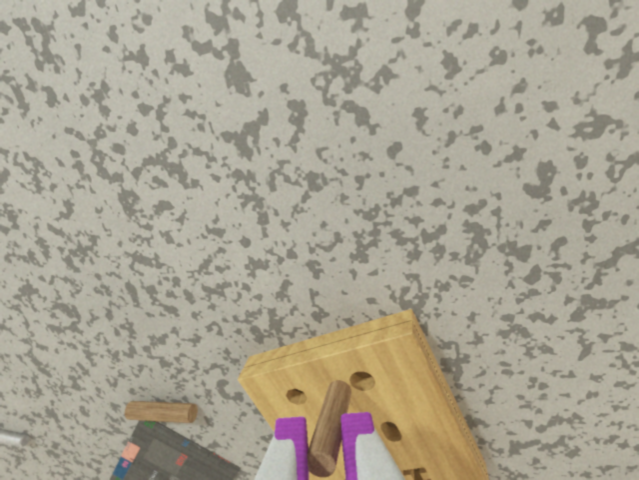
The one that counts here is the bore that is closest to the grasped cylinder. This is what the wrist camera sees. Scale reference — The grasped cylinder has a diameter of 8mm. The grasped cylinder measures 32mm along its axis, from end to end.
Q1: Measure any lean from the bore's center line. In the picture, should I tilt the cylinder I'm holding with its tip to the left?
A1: Yes
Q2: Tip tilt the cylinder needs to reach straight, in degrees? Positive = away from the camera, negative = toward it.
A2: -13°
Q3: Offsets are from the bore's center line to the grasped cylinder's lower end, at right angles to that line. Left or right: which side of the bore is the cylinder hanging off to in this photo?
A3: left
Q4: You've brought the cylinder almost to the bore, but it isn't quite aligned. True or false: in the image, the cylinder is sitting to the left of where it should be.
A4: True
